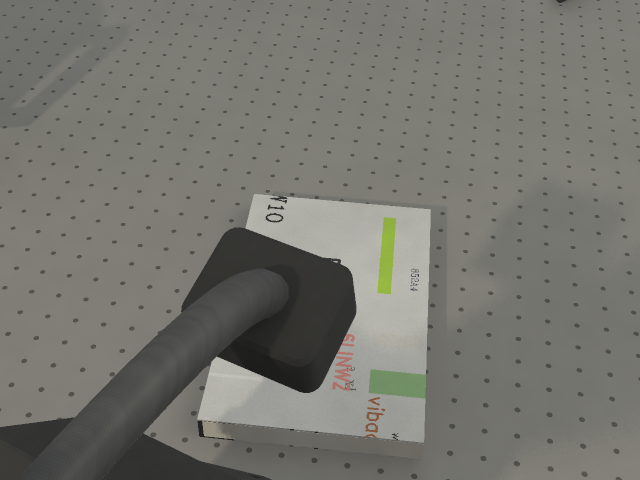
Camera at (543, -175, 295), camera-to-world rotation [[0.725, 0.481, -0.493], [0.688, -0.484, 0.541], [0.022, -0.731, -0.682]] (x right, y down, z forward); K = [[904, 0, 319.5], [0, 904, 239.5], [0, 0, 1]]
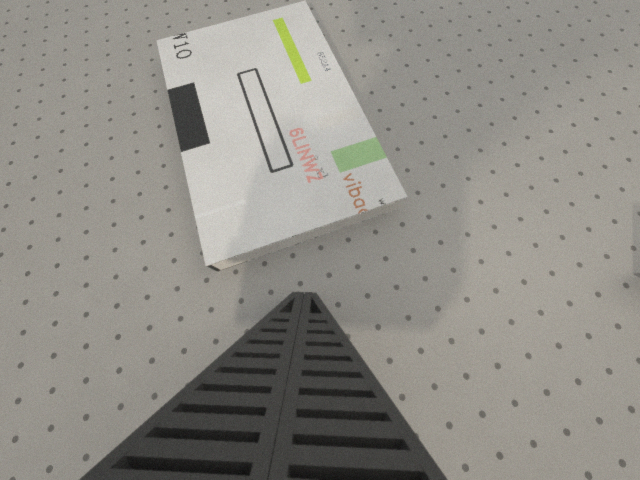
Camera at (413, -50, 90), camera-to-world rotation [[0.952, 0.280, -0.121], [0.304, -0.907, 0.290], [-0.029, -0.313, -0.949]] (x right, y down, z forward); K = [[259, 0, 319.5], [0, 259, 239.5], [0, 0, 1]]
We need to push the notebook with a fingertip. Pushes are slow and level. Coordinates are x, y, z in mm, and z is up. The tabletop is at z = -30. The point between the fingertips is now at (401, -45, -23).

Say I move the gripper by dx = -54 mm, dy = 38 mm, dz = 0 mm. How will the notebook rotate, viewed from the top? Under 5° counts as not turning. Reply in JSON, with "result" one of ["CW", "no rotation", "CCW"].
{"result": "CW"}
